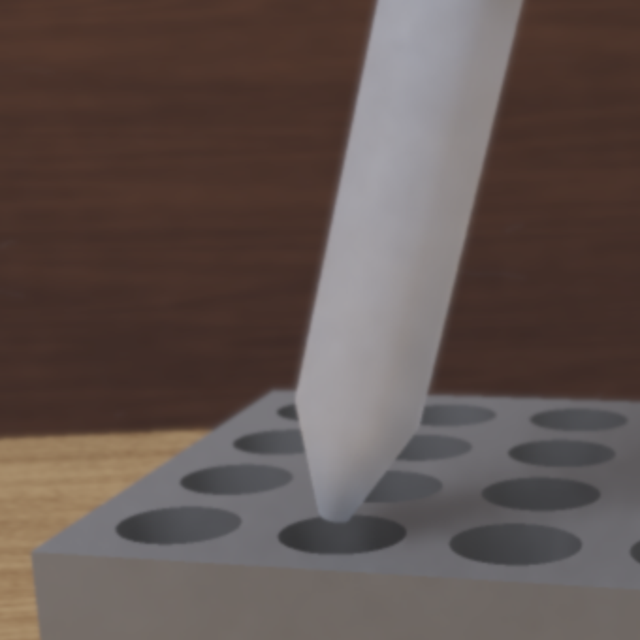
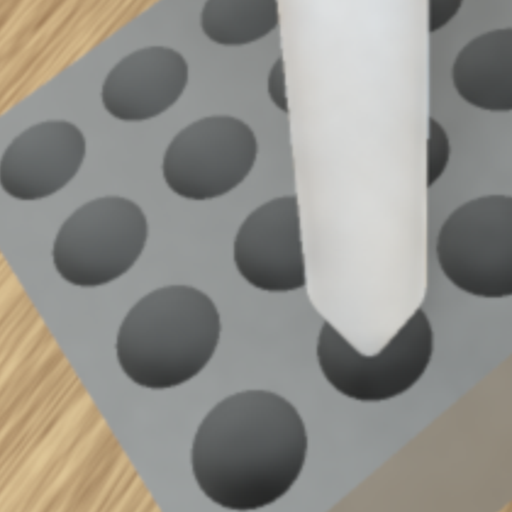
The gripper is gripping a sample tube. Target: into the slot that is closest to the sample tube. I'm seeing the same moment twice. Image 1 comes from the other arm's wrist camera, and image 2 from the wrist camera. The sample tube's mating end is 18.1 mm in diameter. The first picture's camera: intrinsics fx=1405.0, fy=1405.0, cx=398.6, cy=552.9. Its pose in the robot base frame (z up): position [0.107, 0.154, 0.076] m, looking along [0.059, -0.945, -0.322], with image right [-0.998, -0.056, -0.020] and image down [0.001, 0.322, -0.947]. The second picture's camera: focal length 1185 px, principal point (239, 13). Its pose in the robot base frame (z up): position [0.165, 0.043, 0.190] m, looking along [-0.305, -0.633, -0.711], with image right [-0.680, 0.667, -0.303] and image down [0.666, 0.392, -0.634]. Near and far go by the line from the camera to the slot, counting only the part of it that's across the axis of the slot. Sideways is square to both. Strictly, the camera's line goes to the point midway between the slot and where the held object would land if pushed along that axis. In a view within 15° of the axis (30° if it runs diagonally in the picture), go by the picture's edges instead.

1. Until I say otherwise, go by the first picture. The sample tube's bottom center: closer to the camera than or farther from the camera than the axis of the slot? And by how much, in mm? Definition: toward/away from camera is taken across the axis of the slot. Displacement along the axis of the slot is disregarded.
Closer, 0.6 mm
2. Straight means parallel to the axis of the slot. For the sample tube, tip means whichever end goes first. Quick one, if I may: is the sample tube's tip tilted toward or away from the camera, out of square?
Away
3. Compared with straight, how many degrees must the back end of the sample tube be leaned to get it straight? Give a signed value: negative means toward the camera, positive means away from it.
+4°
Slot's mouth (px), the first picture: (342, 533)
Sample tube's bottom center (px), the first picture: (333, 516)
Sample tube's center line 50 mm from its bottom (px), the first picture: (410, 176)
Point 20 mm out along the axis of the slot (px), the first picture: (337, 401)
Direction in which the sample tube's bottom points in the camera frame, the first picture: [-0.22, 0.90, 0.37]
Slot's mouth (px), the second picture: (374, 343)
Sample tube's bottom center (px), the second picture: (369, 343)
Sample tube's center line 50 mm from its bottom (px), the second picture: (358, 124)
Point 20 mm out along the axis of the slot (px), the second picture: (344, 285)
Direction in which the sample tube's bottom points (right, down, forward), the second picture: [0.10, 0.76, 0.64]
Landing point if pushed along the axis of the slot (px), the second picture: (373, 351)
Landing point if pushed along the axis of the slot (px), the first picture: (334, 535)
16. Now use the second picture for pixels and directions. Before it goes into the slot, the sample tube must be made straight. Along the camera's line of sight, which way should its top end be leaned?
Toward the camera
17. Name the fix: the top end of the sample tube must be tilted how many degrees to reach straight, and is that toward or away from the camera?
3 degrees toward the camera
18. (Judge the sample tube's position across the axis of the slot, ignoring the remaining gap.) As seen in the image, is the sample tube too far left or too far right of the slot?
Too far left
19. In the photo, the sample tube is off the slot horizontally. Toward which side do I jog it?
The right side
